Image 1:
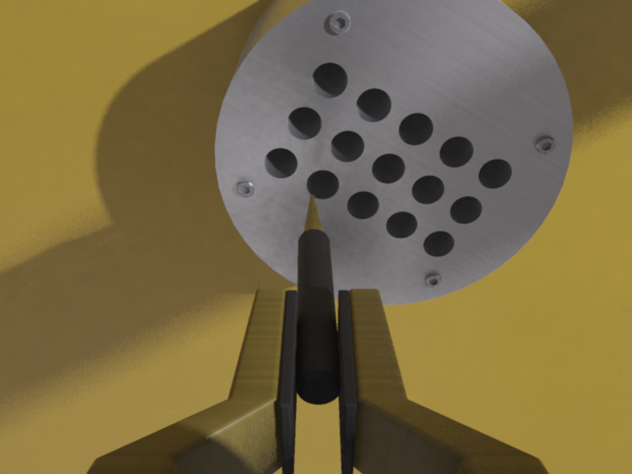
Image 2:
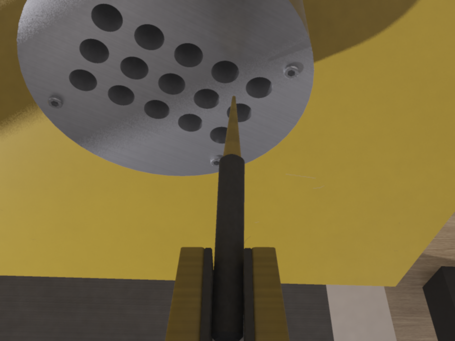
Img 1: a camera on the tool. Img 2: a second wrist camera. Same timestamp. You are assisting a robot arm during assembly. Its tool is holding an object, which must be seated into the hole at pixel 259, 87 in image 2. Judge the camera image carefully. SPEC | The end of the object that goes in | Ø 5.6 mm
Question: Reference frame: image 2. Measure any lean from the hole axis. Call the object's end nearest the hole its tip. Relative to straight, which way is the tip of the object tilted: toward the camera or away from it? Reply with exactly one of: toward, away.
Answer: toward

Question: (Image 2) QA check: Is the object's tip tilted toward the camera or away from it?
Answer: The tip is tilted 4.0° toward the camera.

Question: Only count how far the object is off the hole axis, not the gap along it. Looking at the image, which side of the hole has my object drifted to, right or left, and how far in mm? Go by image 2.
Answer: Left, 8.7 mm

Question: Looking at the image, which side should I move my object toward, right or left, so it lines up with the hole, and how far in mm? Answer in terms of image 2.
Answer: Right, 8.7 mm

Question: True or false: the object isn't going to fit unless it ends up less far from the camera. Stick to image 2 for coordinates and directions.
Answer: False

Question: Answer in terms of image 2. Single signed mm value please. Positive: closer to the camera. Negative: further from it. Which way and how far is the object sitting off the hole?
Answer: 5.4

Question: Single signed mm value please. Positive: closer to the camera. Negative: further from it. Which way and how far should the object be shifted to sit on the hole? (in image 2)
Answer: -5.4
